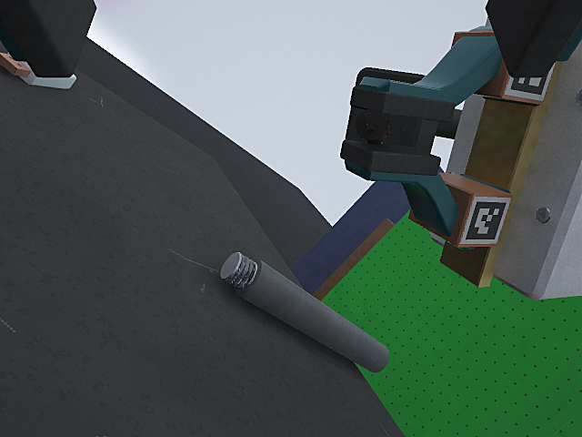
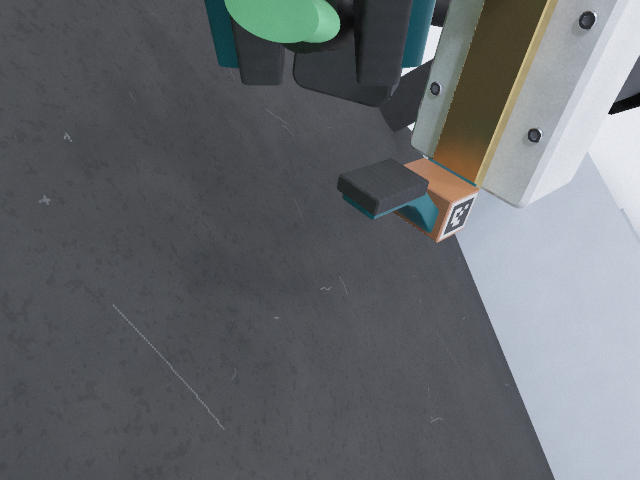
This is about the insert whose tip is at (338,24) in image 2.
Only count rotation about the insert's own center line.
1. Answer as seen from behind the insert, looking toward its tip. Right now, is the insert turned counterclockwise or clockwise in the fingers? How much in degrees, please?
18° clockwise
